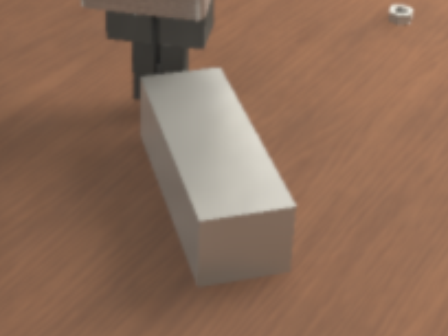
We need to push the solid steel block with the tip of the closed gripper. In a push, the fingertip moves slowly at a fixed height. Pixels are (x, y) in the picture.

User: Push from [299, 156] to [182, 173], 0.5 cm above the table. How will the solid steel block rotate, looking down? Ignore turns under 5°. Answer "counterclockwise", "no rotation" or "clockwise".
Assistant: counterclockwise
